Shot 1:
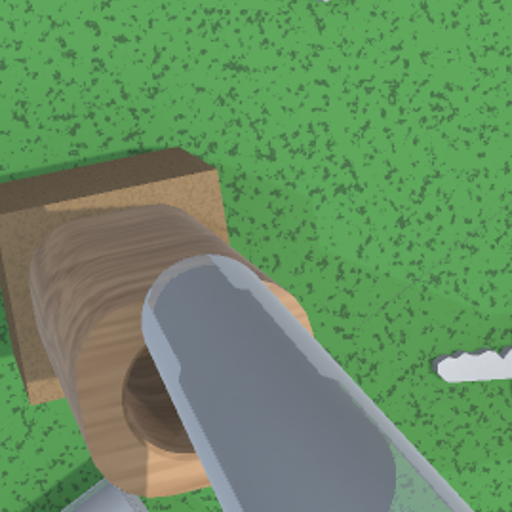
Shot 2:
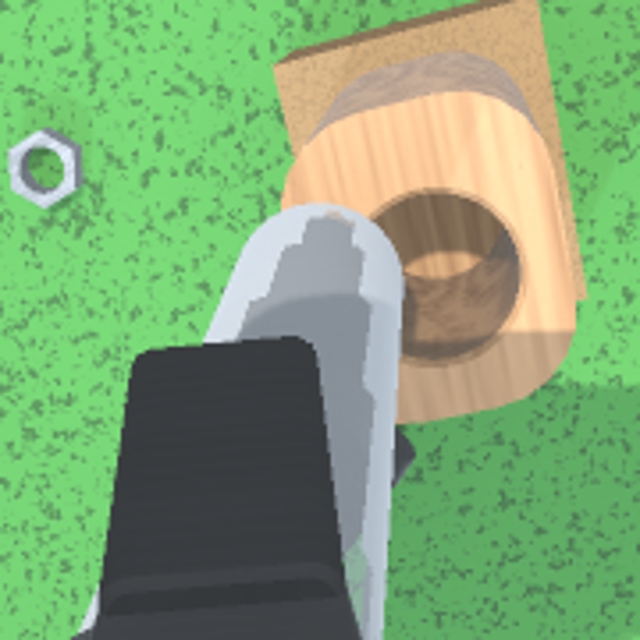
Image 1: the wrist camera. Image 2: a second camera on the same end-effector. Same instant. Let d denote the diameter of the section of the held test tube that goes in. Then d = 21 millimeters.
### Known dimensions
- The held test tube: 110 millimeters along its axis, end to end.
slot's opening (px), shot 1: x=190, y=393
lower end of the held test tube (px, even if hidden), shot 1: x=205, y=316
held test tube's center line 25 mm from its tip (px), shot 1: x=241, y=370
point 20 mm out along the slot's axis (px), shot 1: x=225, y=440
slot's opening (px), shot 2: x=434, y=279
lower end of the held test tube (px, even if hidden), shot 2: x=319, y=284
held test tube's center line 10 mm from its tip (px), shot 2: x=313, y=309
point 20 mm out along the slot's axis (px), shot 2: x=433, y=319
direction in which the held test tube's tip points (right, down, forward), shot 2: [0.13, -0.47, 0.88]
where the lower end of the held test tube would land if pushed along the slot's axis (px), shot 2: x=321, y=276
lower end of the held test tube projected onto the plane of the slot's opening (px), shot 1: x=198, y=308

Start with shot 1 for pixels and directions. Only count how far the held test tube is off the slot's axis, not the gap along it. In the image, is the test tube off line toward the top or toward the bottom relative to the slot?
Toward the top

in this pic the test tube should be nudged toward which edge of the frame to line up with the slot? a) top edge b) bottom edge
b

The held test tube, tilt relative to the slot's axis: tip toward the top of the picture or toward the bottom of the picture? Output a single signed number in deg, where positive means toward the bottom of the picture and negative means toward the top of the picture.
-0.4

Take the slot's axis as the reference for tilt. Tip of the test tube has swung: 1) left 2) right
2

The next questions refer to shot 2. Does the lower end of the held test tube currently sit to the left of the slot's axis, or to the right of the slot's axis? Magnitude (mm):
14.3 mm left

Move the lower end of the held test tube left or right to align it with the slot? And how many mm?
14.3 mm right

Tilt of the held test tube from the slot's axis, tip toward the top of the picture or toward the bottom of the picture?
up

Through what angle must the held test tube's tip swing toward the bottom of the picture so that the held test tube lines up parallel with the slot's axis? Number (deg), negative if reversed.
4.1
